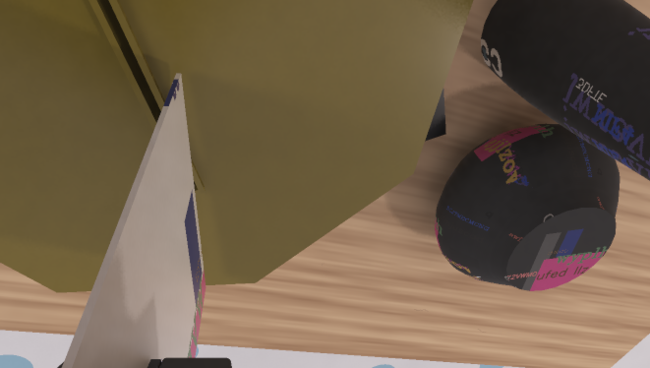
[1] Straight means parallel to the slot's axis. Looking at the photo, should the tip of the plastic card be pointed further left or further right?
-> It should be pointed further left.
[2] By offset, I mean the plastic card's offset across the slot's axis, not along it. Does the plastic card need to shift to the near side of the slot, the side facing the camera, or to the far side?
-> near
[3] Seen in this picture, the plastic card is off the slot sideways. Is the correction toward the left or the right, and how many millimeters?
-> Toward the left, 8.1 mm
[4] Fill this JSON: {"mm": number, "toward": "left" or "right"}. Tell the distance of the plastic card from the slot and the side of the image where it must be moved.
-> {"mm": 8.1, "toward": "left"}
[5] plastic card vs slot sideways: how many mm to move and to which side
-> 8.1 mm, left
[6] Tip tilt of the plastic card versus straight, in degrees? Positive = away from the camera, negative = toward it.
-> +3°
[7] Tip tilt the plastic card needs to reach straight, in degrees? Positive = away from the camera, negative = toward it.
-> -3°
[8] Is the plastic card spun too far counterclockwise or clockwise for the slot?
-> Clockwise
